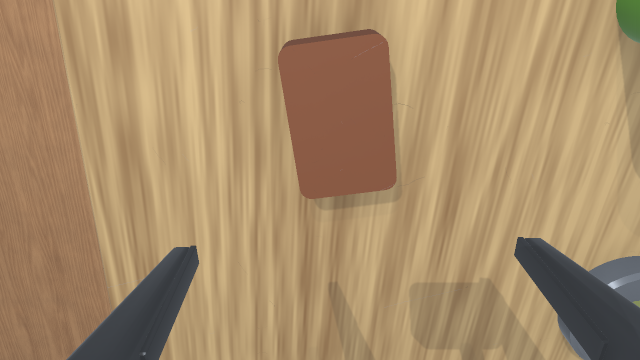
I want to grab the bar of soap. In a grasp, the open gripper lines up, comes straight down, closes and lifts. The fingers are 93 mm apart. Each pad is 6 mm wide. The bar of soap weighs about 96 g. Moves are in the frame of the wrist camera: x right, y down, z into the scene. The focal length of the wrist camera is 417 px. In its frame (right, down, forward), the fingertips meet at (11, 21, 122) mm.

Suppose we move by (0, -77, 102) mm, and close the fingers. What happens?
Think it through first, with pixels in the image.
Open fingertips: (253, 77) and (426, 72)
Their height above the table: 13 mm
Way in: clear.
The fingers overlap it by 12 mm from their tips.
Width at the pads: 55 mm
Once gripped, the pads press on it about 5° from head-on.
Weight: about 96 g
Center of mass: (339, 116), 24 mm horizontally from the middle of where it's gripped
The pads can hold that.
Answer: It's held firmly, and lifts cleanly.

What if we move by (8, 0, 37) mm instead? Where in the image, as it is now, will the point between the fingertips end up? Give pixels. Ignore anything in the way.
(368, 234)

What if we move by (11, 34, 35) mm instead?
(377, 324)
